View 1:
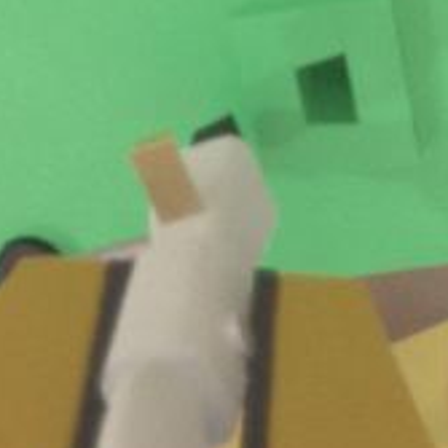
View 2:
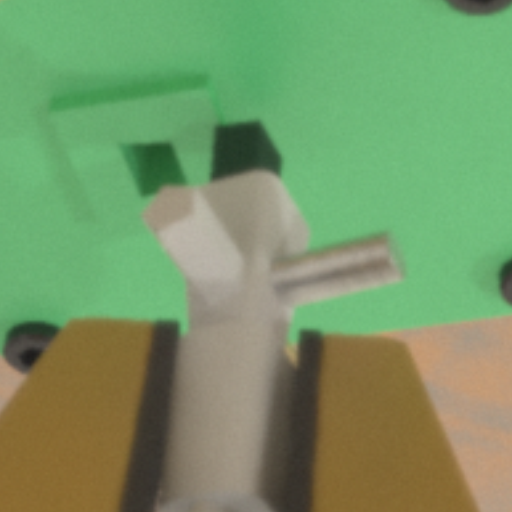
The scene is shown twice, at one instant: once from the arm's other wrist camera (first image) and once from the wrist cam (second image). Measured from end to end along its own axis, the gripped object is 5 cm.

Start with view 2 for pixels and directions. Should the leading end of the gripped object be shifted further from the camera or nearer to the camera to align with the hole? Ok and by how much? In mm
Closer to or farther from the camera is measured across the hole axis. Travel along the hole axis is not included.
6 mm further
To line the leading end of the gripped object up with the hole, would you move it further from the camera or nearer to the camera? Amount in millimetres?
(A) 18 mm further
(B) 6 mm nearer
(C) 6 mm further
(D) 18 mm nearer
C
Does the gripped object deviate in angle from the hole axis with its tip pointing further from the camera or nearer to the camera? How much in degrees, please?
1° nearer
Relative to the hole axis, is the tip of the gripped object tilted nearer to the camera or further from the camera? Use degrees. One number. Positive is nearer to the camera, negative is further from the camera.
1
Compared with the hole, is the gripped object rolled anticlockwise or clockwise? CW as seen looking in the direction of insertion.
Anticlockwise
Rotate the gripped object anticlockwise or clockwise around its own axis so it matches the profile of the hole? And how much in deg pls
10° clockwise
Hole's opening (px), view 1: (326, 92)
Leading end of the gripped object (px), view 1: (224, 147)
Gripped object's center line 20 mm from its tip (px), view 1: (198, 272)
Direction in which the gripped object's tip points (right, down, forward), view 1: [0.03, -0.45, 0.89]
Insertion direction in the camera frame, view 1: [0.04, -0.46, 0.89]
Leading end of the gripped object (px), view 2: (250, 142)
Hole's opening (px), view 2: (154, 167)
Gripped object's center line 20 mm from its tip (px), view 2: (237, 336)
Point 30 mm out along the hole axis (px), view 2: (119, 464)
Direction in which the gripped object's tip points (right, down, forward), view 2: [-0.01, -0.73, 0.68]
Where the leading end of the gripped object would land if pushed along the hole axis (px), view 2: (251, 128)
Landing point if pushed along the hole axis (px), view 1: (226, 137)
